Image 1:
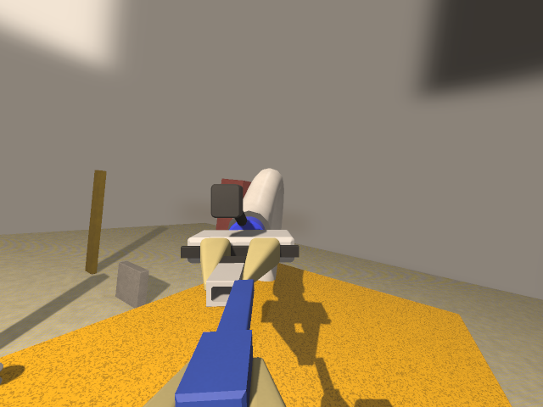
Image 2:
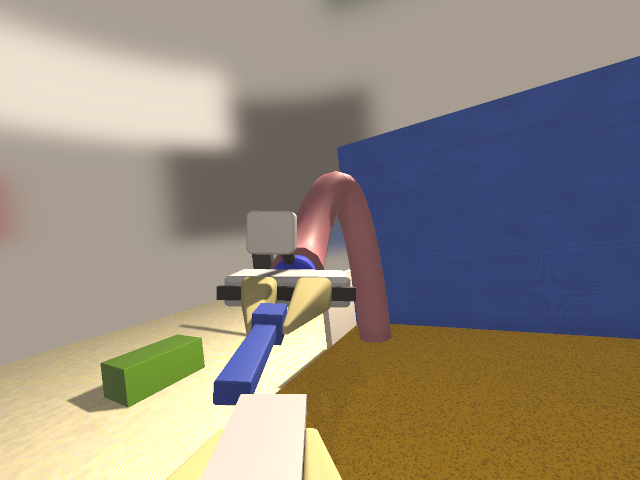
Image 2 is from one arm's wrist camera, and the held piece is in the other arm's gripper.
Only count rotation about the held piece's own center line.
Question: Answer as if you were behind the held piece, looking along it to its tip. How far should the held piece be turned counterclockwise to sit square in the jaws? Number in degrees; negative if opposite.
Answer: -2.0

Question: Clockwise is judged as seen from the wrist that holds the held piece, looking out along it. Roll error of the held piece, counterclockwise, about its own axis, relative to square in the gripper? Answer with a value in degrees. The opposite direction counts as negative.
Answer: 2.0

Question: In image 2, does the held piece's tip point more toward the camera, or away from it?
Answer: Toward
